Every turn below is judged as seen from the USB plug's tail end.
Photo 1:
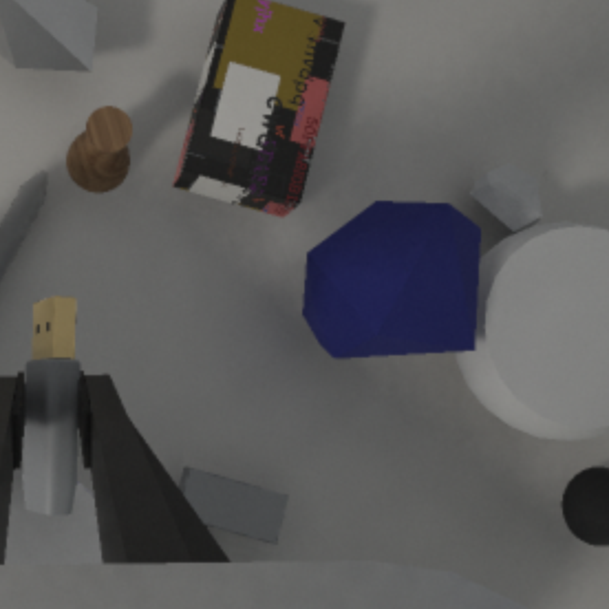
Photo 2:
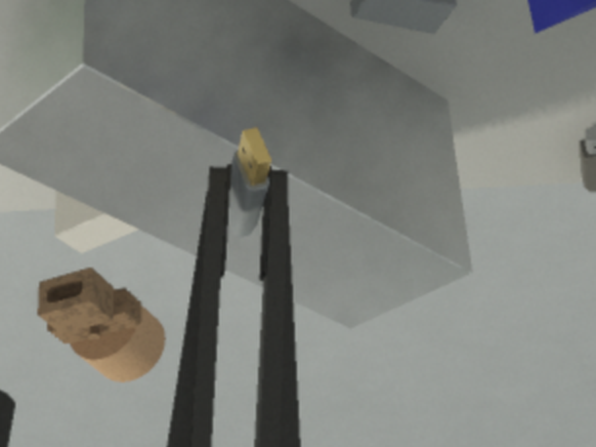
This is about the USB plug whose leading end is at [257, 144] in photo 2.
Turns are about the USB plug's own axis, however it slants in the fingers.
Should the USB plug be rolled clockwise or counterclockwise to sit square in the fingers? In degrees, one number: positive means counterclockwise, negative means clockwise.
22

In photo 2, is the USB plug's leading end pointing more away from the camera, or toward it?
Toward

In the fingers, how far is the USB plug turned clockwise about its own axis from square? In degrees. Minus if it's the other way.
22
